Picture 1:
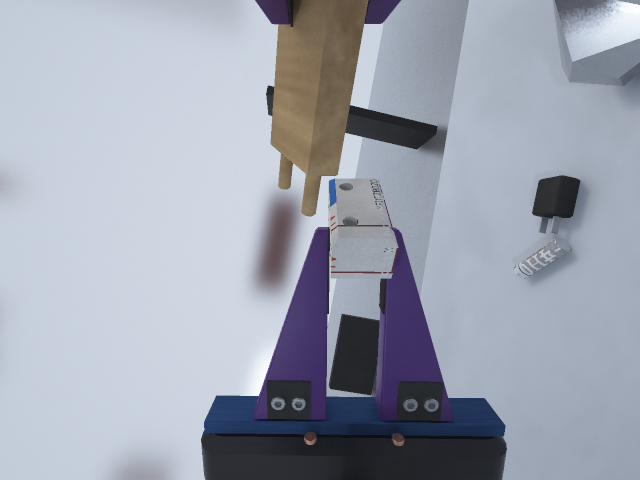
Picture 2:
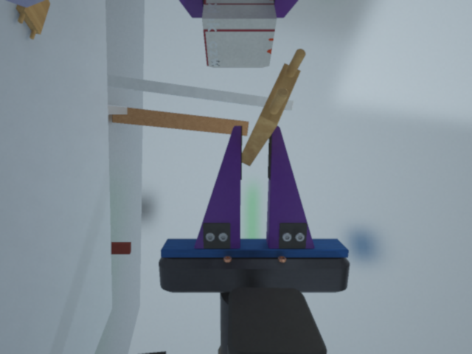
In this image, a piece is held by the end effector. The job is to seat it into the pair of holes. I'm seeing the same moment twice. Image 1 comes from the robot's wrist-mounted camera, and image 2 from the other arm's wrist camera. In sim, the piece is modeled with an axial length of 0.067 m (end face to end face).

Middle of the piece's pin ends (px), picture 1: x=295, y=199
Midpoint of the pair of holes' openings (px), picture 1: x=348, y=202
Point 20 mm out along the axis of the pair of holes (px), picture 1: x=352, y=148
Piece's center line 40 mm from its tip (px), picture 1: x=311, y=51
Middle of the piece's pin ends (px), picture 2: x=292, y=70
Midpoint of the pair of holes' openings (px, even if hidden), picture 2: x=247, y=35
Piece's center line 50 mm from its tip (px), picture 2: x=259, y=131
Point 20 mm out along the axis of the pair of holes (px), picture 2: x=244, y=81
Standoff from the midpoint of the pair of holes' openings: 8 mm
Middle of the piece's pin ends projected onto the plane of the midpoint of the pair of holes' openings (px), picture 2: x=298, y=51
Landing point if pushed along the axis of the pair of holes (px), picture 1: x=296, y=219
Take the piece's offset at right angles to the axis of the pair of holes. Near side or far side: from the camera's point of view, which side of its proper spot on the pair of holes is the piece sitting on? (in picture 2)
Near side
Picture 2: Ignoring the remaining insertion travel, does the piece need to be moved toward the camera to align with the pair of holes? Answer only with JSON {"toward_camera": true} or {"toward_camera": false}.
{"toward_camera": false}
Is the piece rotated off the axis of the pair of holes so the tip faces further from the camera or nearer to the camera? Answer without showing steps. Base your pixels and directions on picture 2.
Nearer
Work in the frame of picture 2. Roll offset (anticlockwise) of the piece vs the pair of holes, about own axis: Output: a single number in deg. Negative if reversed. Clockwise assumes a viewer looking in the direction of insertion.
23
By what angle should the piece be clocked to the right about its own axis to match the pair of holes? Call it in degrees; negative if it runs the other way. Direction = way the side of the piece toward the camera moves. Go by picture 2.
23
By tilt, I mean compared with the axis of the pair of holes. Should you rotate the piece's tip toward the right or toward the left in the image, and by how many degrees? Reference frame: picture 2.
Toward the left, 10°
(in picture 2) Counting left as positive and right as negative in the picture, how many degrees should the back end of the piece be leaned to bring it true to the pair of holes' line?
-10°
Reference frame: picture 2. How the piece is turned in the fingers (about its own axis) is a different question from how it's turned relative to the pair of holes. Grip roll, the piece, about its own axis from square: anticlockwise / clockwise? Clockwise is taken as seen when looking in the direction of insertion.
Anticlockwise
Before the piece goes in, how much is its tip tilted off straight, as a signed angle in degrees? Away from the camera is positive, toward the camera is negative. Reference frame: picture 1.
-13°
